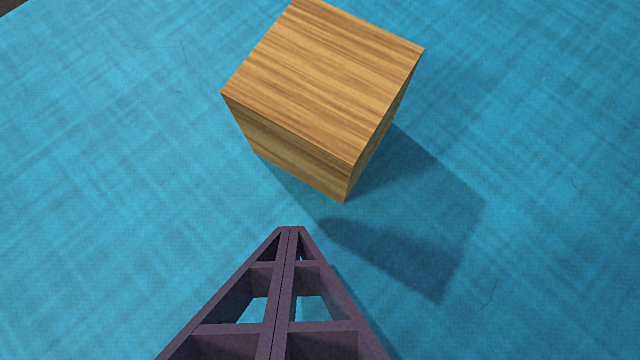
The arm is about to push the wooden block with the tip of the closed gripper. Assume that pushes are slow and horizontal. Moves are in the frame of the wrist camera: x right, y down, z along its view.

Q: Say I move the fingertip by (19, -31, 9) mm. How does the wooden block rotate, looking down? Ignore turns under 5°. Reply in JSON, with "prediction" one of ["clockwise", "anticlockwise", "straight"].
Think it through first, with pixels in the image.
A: The push goes from (291, 238) to (347, 146).
In the image, it goes mostly up.
The center of mass is at (324, 110). Projected to the push's height, it's at (324, 124).
The push's line passes right of the center of mass.
Pushing up, right of the center of mass, turns it counterclockwise.
Answer: {"prediction": "anticlockwise"}

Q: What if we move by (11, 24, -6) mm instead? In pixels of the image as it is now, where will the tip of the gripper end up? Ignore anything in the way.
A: (324, 319)

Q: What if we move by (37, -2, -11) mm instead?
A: (416, 241)
